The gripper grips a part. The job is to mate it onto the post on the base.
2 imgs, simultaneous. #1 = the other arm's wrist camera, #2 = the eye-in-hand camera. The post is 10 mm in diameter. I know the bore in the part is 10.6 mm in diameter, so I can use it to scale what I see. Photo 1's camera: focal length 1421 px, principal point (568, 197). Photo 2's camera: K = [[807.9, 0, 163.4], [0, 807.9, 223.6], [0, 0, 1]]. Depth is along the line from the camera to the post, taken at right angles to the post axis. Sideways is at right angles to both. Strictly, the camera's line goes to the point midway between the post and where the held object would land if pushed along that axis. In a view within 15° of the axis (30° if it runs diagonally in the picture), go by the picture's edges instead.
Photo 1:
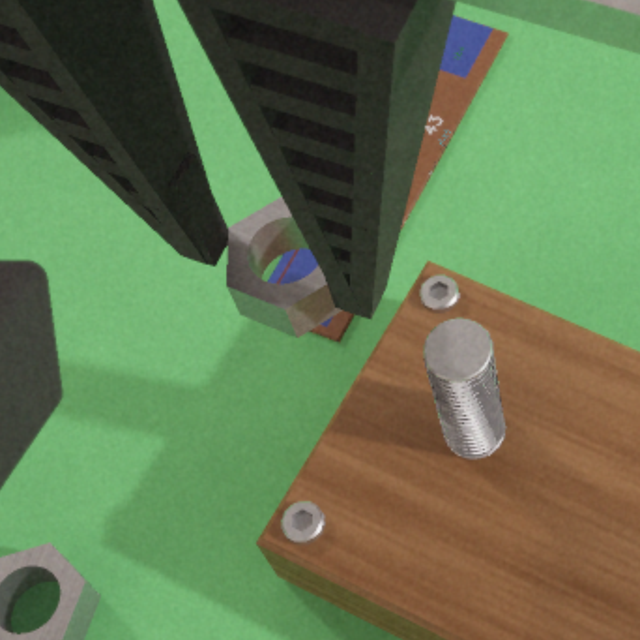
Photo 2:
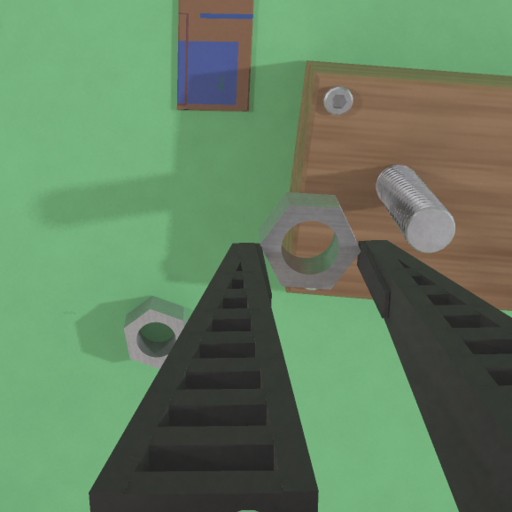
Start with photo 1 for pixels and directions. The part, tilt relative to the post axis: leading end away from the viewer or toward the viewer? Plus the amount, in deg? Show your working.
Leading end at (298, 281)
10 mm back along its center line: (283, 244)
If it were straight, that would be at (284, 246)
The difference has a component of 2.3 px away from the viewer
At about 6.31 px/mm, that's 2.3 / 6.31 = 0.4 mm
Its back end leans asin(0.4 / 10) = 2° that way, so its leading end points toward the viewer
Final answer: toward, 2 degrees
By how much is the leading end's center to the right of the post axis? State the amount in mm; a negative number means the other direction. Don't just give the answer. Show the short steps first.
Leading end at (298, 281), post at (457, 348)
Gap along the axis ≈ 2.6 mm
Pushed straight on, it lands at (301, 289)
Its miss has a component of 131.9 px to the left
Scale that way ≈ 7.17 px/mm
Offset = 131.9 / 7.17 = 18.4 mm
Final answer: -18.4
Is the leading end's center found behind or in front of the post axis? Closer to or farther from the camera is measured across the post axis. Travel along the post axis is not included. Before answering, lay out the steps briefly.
Photo 1: leading end at (298, 281), post at (457, 348)
Photo 2: leading end at (306, 232), post at (430, 230)
Let g be the gap along the axis, d the offset away from photo 1's camera, and s the offset to the right in photo 1
s ≈ -18.4 mm
In photo 1 it looks 14.0 mm out along the axis: 0.44 g + 0.89 d + 0.09 s = 14.0
In photo 2 it looks -12.9 mm out along the axis: 0.43 g - 0.9 d - 0.04 s = -12.9
Solving: g = 2.5 mm, d = 16.4 mm
Final answer: behind
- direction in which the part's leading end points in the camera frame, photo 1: [0.04, 0.55, 0.84]
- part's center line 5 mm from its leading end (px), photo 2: (308, 241)
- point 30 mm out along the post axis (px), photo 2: (479, 297)
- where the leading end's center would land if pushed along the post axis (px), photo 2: (304, 227)
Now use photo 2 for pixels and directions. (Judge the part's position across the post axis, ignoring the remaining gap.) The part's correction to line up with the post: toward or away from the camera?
Away
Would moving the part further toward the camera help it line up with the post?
No
